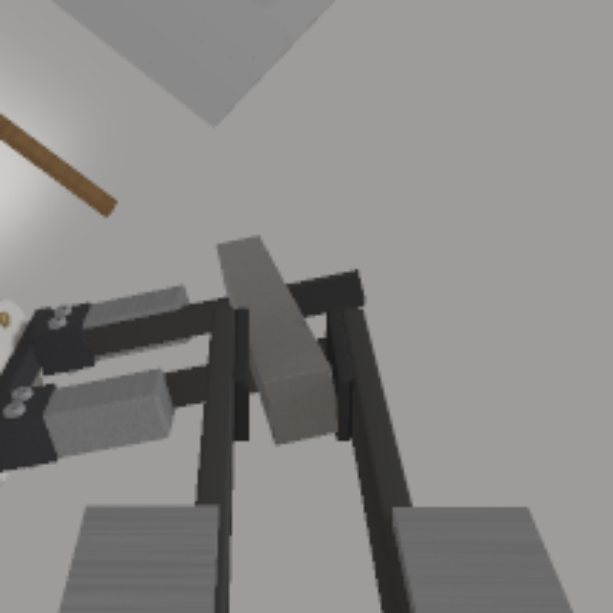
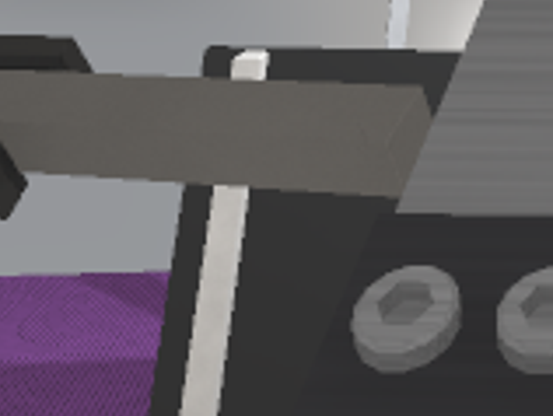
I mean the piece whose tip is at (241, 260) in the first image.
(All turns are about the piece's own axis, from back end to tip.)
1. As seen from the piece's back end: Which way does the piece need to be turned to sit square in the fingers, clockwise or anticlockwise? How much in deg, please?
Clockwise, 11°

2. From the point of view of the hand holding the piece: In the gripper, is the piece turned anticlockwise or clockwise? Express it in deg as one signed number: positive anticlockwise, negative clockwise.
11
